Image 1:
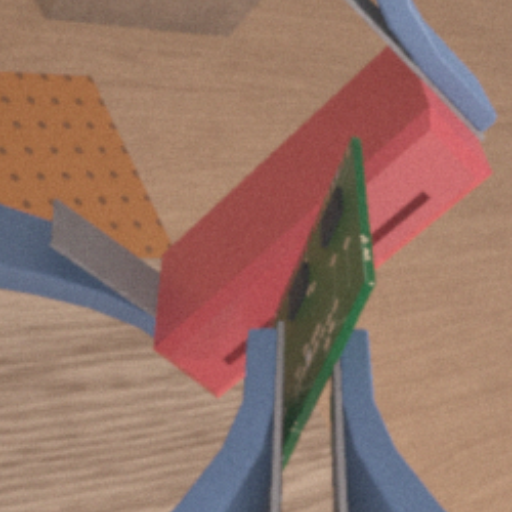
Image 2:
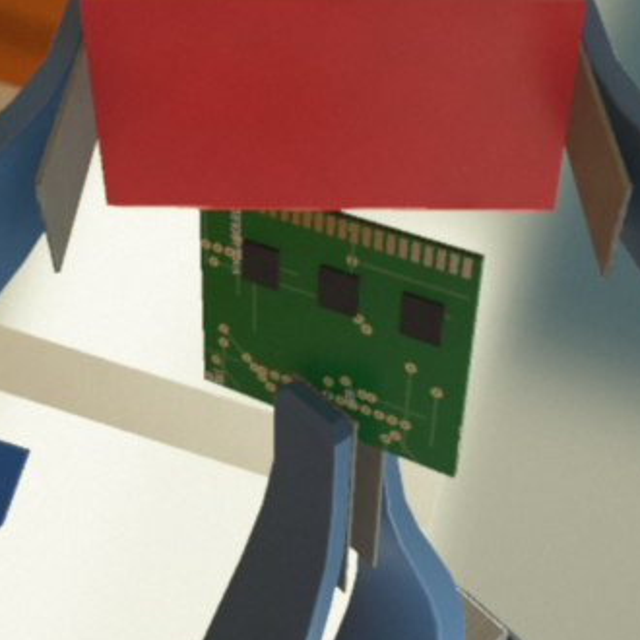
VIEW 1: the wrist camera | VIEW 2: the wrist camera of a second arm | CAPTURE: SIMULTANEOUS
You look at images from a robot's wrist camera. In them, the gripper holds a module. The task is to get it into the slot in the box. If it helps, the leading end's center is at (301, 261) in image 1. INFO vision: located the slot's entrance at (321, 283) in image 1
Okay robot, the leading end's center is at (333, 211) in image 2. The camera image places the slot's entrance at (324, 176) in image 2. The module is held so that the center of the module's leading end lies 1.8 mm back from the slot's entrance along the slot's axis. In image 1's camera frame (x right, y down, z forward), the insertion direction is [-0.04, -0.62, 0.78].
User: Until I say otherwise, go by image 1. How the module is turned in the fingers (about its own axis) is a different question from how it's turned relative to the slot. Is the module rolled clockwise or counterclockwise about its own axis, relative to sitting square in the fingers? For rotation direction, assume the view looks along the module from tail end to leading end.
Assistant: Clockwise
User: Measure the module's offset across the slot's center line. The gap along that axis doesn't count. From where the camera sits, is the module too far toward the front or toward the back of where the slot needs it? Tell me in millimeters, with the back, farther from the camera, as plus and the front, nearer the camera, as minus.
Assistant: -6 mm
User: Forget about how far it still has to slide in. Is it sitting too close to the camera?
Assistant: Yes
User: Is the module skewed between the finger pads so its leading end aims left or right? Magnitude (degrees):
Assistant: 0.0°
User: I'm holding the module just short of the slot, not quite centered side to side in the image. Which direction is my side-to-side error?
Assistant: Leftward.
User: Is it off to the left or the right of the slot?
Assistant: left
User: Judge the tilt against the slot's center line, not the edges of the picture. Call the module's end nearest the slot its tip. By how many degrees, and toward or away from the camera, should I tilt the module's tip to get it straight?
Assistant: 1.7 degrees, toward the camera.
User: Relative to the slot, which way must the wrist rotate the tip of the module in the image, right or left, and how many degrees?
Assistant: Left, 3.0 degrees
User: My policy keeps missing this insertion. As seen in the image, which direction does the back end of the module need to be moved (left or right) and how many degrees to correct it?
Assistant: Right, 3.0 degrees
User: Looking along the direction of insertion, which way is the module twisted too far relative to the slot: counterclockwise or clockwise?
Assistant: counterclockwise
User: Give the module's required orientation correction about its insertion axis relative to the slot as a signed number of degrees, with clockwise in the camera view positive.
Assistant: 25.2°
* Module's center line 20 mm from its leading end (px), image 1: (301, 324)
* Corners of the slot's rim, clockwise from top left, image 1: (221, 359), (423, 190), (431, 198), (229, 365)
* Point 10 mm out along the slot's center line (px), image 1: (325, 314)
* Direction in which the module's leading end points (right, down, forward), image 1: [0.01, -0.60, 0.80]
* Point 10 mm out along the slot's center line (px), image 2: (324, 225)
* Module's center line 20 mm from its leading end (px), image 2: (329, 311)
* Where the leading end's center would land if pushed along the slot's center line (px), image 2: (333, 202)
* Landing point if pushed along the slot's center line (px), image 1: (301, 255)
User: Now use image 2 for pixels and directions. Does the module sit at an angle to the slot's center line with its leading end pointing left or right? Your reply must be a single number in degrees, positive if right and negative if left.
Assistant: +1.3
